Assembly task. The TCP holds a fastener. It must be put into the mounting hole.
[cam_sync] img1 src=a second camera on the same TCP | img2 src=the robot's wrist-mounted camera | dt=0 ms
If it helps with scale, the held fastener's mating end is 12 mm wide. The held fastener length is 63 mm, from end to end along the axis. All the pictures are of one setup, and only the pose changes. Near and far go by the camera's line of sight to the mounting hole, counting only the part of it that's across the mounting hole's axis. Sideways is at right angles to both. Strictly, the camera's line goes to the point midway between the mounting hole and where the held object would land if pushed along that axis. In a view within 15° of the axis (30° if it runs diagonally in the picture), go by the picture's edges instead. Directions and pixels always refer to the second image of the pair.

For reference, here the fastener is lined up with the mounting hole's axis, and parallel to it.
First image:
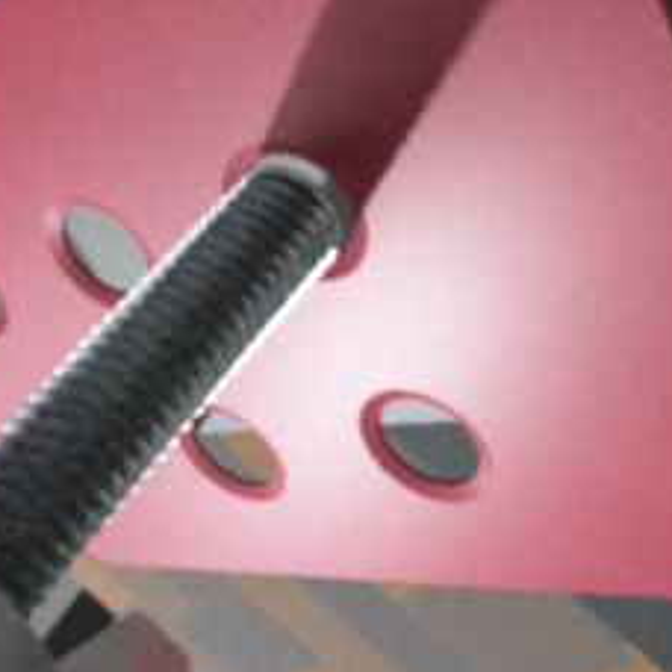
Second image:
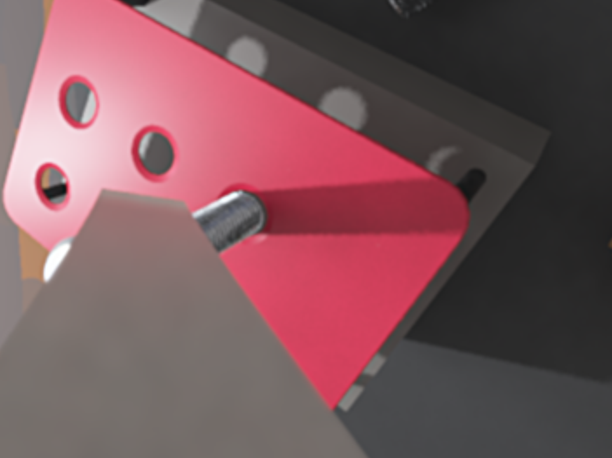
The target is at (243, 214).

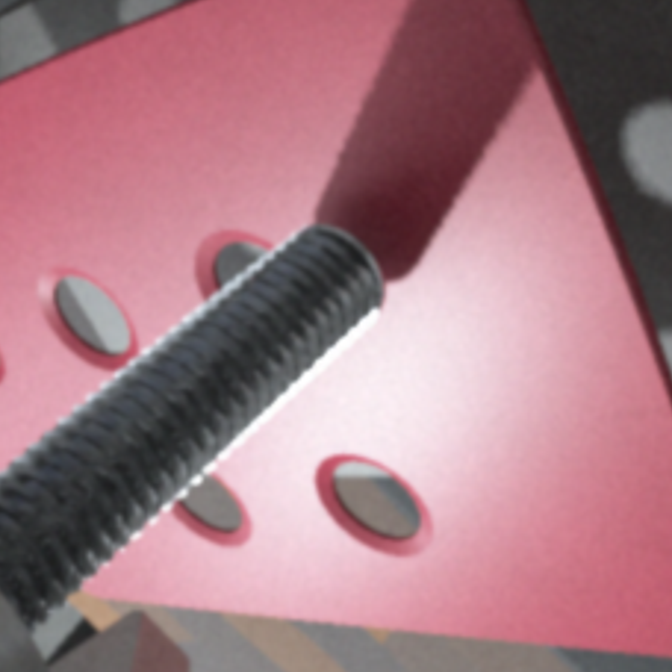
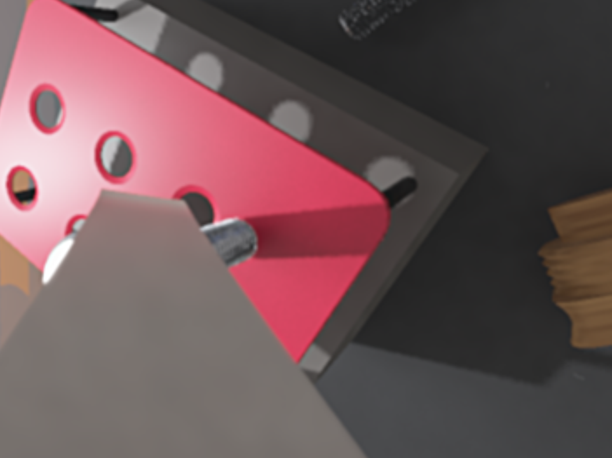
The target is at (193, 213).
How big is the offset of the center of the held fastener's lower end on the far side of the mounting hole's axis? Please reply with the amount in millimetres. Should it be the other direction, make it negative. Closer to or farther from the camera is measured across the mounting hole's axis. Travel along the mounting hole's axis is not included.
-10.8
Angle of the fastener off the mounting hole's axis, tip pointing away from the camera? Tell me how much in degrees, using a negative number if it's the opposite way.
+3.2
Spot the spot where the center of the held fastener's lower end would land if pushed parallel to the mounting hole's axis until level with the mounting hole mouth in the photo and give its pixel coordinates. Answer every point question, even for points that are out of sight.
(241, 238)

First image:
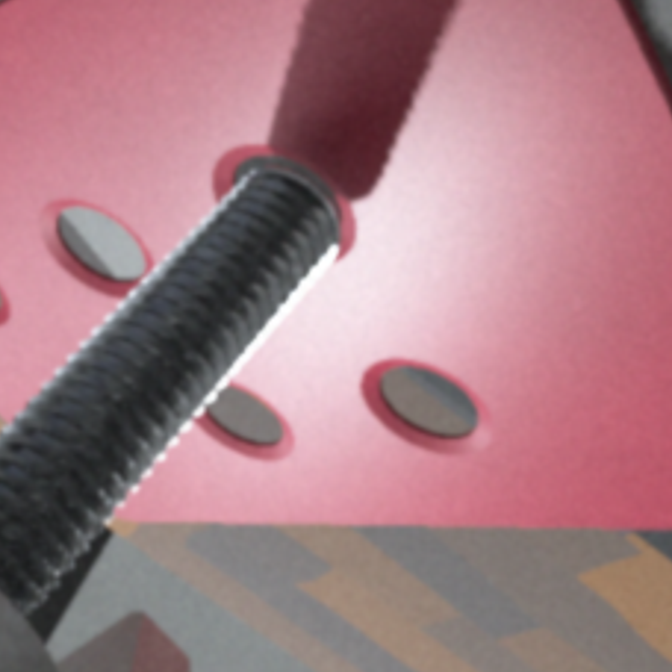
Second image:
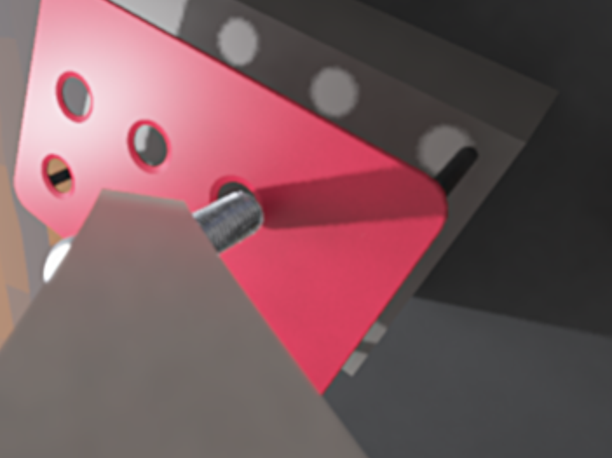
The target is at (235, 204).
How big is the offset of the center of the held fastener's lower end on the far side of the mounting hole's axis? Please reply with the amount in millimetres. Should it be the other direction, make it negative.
-2.9
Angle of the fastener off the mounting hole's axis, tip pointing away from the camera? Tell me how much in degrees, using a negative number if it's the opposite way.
+6.8
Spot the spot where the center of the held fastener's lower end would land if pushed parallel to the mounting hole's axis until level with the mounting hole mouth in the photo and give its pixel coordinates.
(249, 209)

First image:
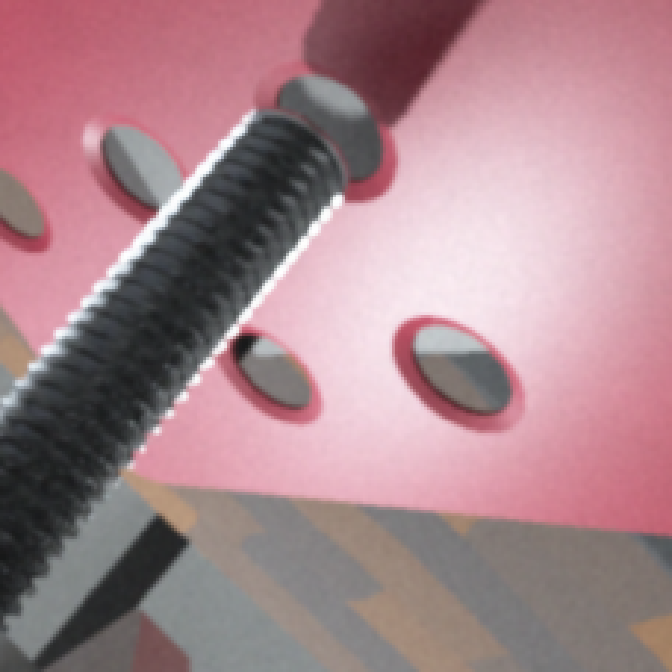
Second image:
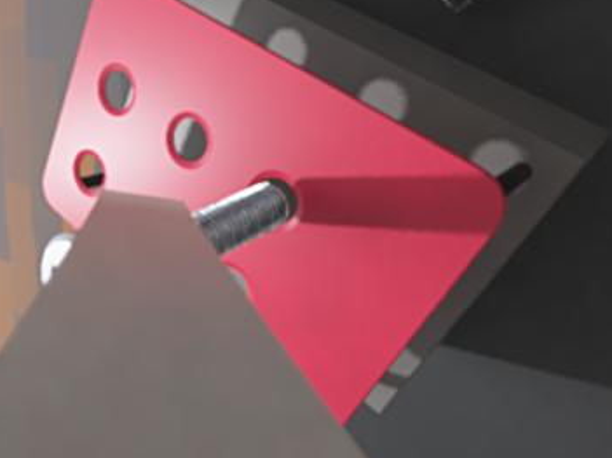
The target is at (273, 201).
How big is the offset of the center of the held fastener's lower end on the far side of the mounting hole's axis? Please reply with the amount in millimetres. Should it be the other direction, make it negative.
-1.8
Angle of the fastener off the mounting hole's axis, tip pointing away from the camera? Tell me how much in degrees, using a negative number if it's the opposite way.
-5.4
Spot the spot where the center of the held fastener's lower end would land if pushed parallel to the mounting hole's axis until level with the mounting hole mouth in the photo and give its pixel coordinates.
(280, 201)
